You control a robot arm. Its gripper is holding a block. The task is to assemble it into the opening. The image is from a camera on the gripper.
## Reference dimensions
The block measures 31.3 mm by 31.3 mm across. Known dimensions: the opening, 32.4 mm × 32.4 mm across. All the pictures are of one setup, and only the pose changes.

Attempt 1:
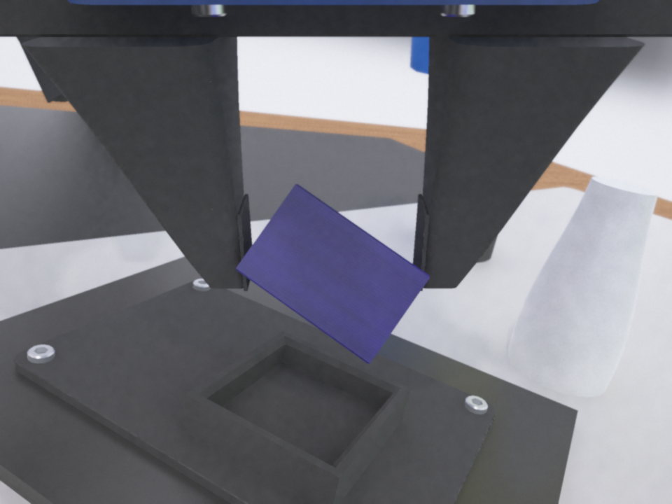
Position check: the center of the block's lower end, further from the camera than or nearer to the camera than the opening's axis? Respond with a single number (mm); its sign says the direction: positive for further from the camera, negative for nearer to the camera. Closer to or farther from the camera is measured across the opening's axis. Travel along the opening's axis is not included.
-2

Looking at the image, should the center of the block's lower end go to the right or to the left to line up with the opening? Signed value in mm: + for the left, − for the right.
-3

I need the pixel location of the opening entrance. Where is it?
[305, 391]

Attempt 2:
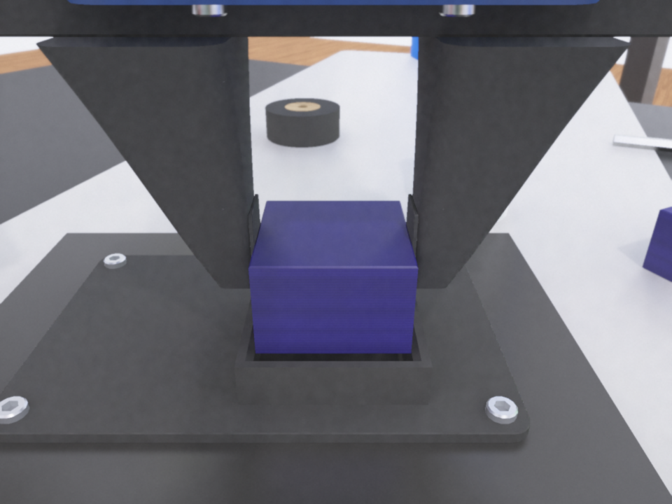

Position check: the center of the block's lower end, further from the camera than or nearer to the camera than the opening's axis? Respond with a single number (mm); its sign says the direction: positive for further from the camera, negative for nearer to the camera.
0

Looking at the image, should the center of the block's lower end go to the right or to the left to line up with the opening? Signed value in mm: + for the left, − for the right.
0

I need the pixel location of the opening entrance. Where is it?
[333, 311]

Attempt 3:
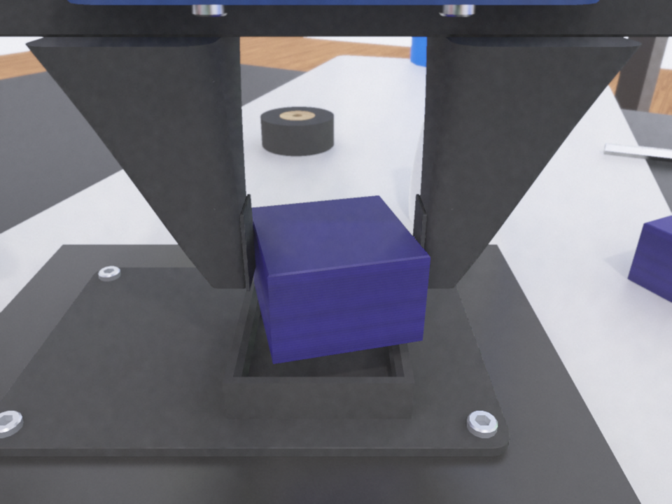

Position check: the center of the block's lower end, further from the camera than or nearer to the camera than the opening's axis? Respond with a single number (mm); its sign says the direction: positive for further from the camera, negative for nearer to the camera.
-1

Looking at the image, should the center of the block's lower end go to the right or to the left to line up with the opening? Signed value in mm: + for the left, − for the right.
3

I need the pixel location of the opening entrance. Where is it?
[320, 326]

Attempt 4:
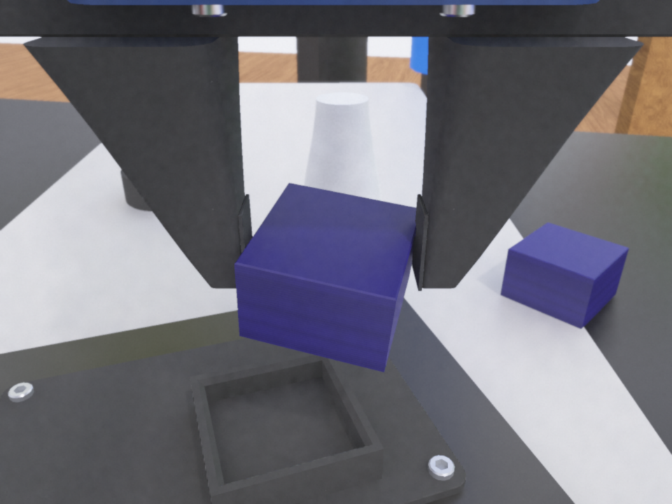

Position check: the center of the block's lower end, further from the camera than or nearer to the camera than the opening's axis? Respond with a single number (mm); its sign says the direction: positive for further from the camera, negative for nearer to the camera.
4

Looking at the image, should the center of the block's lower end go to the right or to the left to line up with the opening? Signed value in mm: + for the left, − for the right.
13

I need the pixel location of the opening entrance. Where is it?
[279, 410]
